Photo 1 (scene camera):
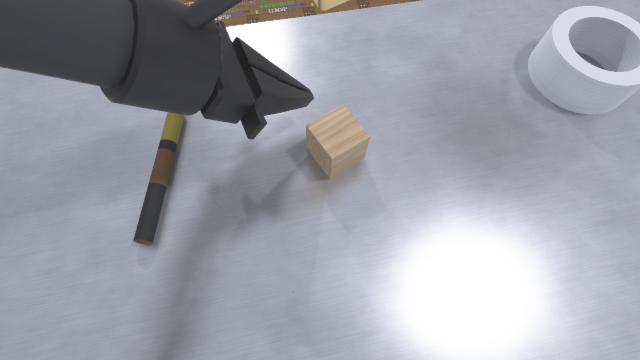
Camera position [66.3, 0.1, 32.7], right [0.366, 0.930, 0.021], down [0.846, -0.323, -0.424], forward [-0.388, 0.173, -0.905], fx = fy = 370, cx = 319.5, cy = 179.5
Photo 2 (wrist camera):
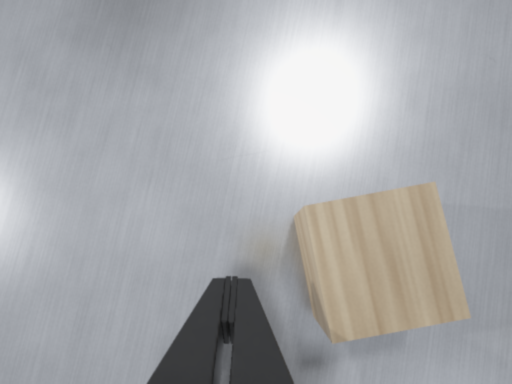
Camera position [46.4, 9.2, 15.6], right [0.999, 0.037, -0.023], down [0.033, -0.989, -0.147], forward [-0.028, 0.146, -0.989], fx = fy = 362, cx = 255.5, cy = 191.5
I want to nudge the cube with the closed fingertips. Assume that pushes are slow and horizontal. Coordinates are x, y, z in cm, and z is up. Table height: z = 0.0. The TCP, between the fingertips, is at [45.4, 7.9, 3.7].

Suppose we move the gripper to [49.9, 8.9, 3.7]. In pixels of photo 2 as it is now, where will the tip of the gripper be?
[374, 260]

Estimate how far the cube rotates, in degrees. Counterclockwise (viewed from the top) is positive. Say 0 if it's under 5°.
0

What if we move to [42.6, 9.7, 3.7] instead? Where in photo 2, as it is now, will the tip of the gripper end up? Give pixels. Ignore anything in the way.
[151, 226]
